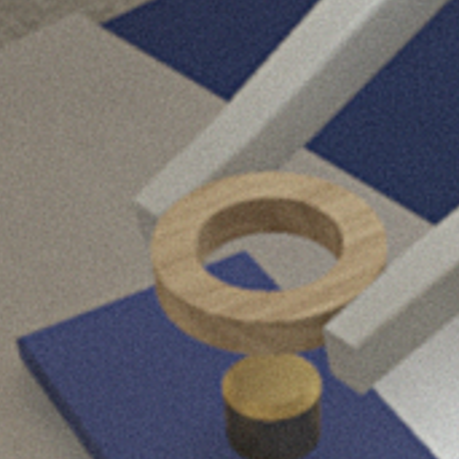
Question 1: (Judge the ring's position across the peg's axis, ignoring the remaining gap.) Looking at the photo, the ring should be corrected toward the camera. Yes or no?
Yes
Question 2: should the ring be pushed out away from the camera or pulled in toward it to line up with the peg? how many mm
pulled in toward the camera, 3 mm
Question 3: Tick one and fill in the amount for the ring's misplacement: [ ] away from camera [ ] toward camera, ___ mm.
Away from camera, 3 mm
